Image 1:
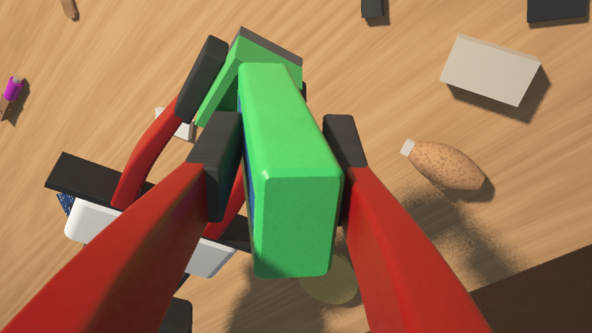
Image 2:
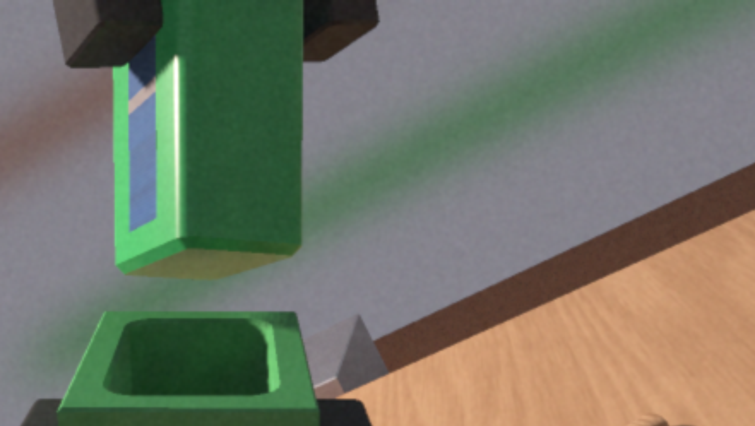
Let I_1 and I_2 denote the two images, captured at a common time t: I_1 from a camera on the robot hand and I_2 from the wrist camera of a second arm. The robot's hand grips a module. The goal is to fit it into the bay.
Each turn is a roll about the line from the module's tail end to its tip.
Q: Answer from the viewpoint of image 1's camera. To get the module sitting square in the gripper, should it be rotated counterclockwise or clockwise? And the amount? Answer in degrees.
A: counterclockwise, 3°

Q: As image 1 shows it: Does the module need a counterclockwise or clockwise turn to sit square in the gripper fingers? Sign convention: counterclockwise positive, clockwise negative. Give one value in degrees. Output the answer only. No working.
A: +3

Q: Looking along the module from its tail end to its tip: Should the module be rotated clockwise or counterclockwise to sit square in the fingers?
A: counterclockwise
